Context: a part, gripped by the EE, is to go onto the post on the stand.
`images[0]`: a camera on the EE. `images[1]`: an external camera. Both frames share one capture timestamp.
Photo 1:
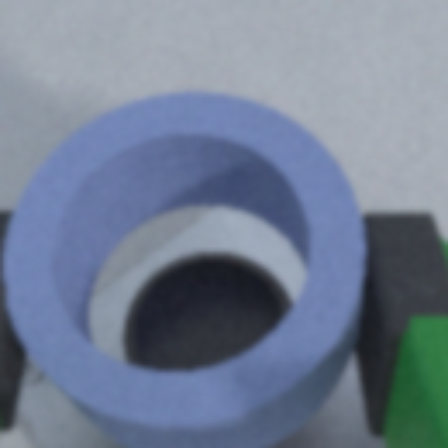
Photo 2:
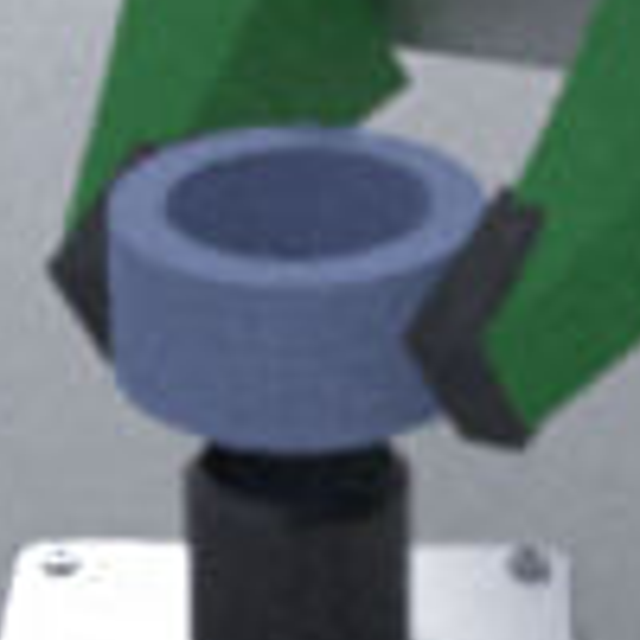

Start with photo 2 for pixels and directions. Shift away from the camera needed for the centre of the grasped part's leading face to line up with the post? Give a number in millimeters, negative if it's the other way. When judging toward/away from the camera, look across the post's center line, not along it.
-0.8
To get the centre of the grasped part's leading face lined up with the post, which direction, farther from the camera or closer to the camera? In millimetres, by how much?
0.8 mm closer
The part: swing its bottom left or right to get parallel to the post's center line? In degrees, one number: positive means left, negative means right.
0
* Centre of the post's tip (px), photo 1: [208, 327]
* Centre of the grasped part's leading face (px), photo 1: [199, 306]
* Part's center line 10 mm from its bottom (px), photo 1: [189, 278]
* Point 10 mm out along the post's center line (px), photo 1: [200, 303]
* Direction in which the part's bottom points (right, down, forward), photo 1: [0.17, 0.37, 0.91]
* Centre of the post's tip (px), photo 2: [296, 457]
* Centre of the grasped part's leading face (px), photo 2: [300, 362]
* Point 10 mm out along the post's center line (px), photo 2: [295, 376]
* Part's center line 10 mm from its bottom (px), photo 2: [299, 280]
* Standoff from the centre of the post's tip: 11.3 mm
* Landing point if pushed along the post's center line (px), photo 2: [302, 454]
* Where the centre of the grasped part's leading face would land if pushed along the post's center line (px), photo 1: [208, 334]
